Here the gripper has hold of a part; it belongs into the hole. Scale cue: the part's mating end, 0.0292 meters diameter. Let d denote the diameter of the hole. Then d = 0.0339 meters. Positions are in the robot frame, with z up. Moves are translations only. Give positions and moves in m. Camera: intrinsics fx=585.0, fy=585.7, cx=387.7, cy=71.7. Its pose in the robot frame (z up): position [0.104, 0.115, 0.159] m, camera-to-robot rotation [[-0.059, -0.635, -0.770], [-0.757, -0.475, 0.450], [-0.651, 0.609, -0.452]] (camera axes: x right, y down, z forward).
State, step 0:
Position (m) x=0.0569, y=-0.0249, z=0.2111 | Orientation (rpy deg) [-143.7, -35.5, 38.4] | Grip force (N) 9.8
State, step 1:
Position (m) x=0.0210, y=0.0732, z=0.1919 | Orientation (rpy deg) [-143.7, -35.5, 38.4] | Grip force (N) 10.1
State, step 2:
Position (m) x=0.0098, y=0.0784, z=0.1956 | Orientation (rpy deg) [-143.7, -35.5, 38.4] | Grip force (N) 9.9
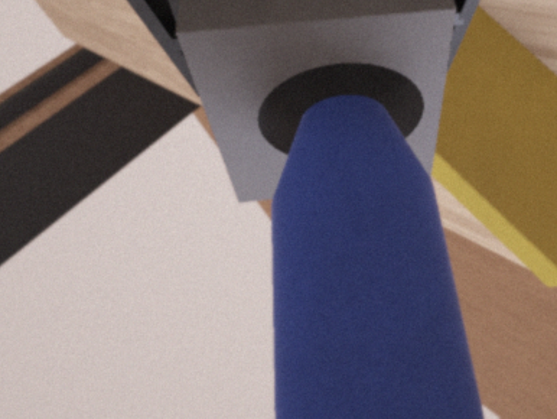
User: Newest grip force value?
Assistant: 9.9 N
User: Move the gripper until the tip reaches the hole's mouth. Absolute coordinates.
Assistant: x=0.0076, y=0.0808, z=0.1941
